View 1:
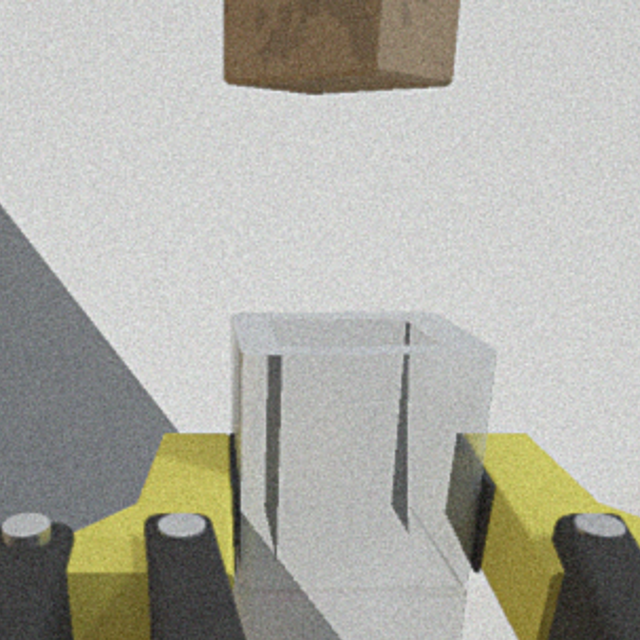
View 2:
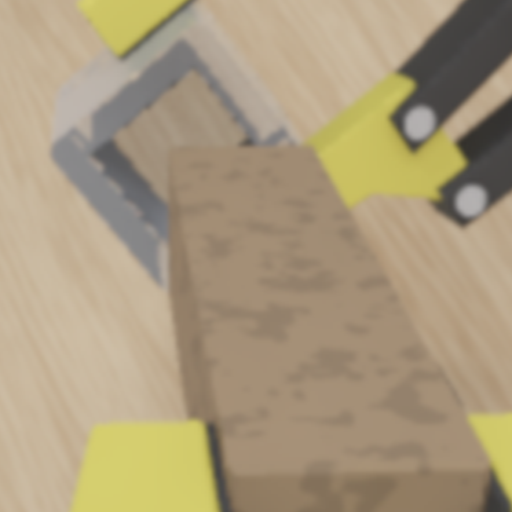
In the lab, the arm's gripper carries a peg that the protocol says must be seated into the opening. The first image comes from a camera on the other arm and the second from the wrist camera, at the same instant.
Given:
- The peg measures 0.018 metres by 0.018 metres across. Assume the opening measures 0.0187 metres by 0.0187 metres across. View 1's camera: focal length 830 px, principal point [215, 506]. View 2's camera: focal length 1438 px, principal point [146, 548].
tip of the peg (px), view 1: [339, 86]
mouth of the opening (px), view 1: [349, 330]
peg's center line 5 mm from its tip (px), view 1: [342, 32]
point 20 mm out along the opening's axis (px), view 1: [360, 155]
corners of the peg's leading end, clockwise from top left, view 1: [228, 85], [375, 74], [446, 87], [312, 95]
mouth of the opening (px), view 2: [184, 164]
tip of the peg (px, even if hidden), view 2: [238, 216]
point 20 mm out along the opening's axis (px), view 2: [192, 202]
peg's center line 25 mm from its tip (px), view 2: [258, 279]
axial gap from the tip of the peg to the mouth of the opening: 26.8 mm
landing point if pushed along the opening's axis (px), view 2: [221, 164]
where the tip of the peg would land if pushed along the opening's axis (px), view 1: [327, 337]

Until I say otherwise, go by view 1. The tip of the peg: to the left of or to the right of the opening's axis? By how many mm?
left, 2.6 mm

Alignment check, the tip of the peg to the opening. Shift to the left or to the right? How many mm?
right, 2.6 mm
